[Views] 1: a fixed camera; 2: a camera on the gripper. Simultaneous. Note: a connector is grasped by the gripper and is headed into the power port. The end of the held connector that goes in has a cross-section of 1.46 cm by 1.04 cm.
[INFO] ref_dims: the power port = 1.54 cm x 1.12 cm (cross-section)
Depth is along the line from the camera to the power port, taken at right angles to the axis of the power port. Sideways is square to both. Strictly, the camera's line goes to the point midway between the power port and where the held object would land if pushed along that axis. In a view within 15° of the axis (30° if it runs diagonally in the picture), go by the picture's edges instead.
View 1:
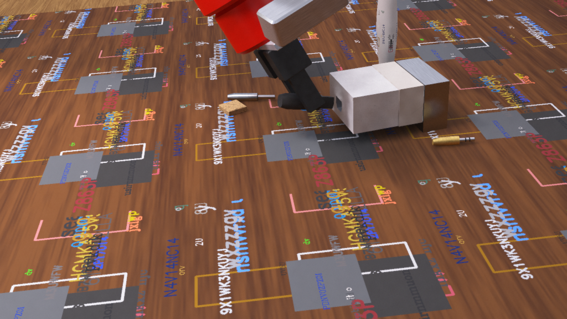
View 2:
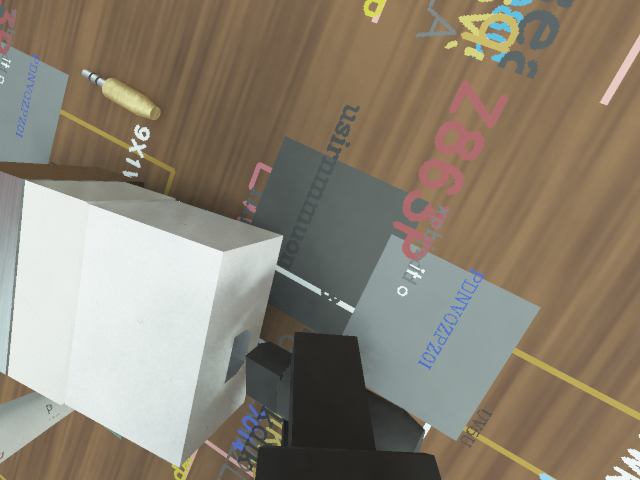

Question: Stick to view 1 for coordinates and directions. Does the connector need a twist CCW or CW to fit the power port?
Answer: It needs an 18° twist CW.

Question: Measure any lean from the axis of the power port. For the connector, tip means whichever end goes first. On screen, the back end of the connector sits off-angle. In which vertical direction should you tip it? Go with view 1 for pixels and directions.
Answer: Down

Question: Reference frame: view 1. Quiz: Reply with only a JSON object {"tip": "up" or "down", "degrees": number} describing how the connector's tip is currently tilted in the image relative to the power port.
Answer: {"tip": "down", "degrees": 11}

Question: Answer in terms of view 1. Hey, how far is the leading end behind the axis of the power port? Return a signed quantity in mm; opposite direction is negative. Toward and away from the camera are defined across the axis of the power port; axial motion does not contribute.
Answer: -3.3

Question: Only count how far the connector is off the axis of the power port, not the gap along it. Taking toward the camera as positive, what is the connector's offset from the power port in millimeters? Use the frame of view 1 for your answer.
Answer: 3.3 mm

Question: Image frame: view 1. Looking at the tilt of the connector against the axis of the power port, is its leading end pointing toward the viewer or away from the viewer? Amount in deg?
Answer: away, 6 degrees

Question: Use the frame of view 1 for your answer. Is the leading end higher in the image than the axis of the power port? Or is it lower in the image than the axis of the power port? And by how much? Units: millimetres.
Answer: higher, 2.9 mm

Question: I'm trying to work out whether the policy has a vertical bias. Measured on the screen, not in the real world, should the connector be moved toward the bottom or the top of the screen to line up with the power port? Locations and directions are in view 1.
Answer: Bottom
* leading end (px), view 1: (330, 102)
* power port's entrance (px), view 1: (338, 104)
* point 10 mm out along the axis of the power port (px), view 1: (328, 106)
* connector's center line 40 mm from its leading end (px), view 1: (288, 101)
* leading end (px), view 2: (257, 364)
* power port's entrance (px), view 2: (239, 353)
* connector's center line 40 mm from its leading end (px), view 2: (383, 439)
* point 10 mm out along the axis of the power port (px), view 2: (268, 366)
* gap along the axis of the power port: 8.2 mm
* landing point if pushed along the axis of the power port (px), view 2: (233, 353)
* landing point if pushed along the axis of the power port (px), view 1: (339, 100)

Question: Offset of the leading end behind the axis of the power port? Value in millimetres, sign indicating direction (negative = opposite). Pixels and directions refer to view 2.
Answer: -4.4

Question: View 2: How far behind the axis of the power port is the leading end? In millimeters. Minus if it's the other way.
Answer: -4.4

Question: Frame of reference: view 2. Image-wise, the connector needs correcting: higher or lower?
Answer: Higher
